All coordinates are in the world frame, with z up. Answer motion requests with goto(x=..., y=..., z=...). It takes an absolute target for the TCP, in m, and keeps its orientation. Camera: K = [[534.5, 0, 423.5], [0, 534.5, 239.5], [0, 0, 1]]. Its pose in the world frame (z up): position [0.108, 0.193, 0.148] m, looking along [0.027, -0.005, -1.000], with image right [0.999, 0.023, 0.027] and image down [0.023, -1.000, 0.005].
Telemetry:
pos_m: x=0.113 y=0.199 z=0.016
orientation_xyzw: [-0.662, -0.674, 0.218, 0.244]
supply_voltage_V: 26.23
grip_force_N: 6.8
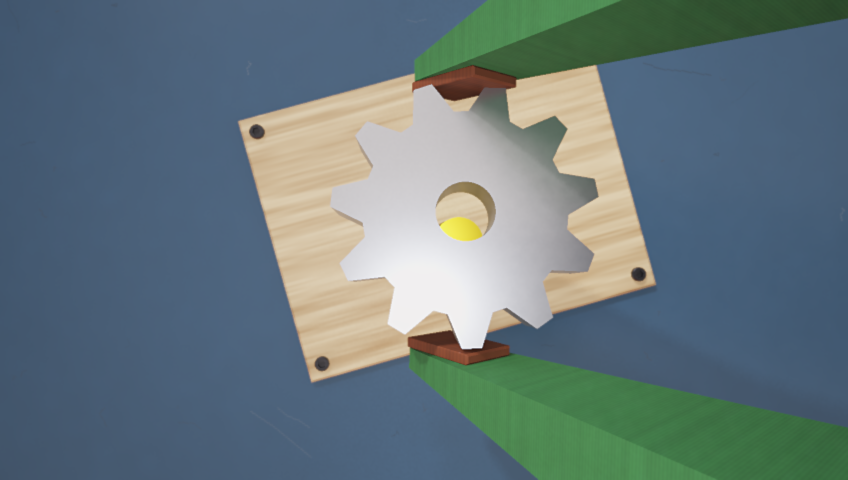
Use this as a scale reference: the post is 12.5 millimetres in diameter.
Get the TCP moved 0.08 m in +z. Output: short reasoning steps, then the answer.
Now at x=0.113 y=0.199 z=0.016
Move by x=0.000 y=0.000 z=0.080
x: 0.113 + 0.000 = 0.113
y: 0.199 + 0.000 = 0.199
z: 0.016 + 0.080 = 0.096
Final answer: goto(x=0.113, y=0.199, z=0.096)
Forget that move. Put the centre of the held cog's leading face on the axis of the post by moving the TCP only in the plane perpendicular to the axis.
goto(x=0.114, y=0.194, z=0.016)
